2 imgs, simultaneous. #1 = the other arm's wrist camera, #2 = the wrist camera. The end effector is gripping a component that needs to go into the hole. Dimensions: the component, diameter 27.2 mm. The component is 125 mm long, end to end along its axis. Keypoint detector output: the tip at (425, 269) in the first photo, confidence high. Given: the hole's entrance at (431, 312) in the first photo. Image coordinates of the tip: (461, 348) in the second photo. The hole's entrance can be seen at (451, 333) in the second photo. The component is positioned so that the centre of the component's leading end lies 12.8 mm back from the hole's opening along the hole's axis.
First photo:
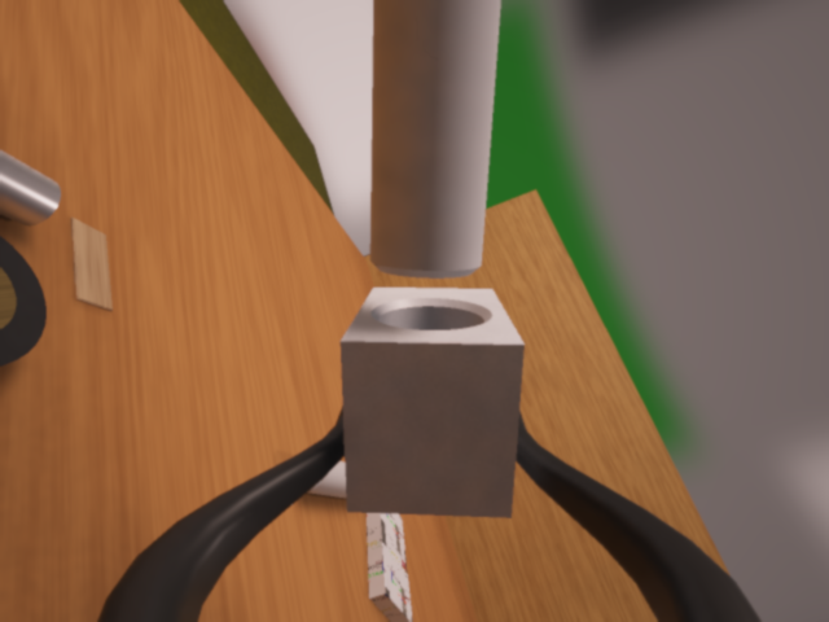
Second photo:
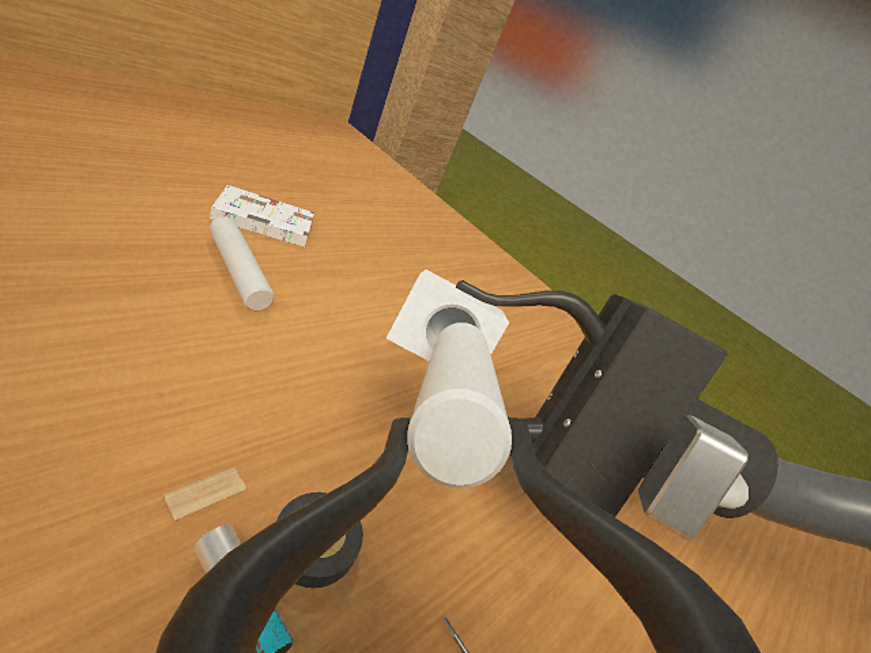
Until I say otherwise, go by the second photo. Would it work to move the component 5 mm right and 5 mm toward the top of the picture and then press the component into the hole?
No. That move goes the wrong way. Tilt the component's back end 2.0° toward the bottom of the picture, pivoting on its tip. Move the component 5 mm left and 5 mm toward the top of the picture. Then guide it straight in.
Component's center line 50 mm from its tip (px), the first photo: (434, 43)
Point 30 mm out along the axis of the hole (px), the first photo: (433, 197)
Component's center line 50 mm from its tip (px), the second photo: (460, 371)
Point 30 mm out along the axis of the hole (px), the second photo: (450, 346)
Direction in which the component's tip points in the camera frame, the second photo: [0.06, -0.15, 0.99]
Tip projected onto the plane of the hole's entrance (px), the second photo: (461, 342)
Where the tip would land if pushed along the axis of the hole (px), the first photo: (424, 319)
